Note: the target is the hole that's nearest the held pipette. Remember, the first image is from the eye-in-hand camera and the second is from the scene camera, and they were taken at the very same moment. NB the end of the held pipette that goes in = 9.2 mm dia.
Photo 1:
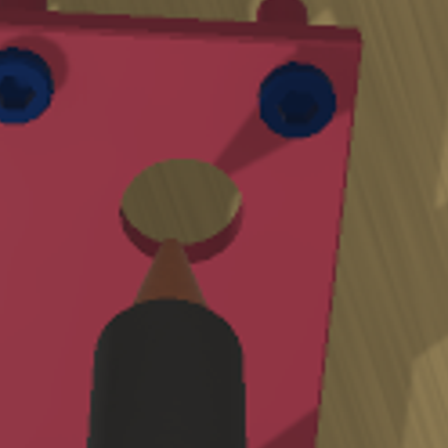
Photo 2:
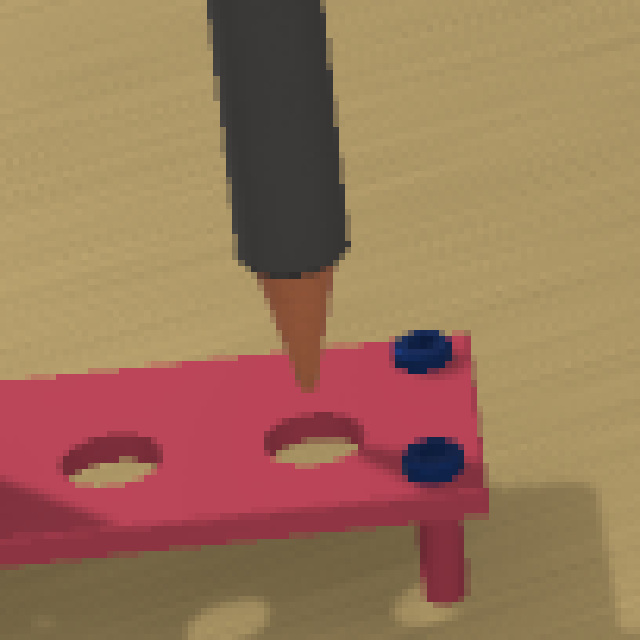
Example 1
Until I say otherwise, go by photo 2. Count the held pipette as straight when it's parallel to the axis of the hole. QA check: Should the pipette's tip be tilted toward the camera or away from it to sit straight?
The tip should be tilted 2.7° away from the camera.
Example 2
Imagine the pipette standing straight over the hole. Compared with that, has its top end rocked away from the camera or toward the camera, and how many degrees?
Away from the camera, 2.7 degrees.
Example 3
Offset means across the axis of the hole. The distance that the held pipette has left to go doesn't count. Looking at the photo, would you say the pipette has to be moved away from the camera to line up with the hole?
No
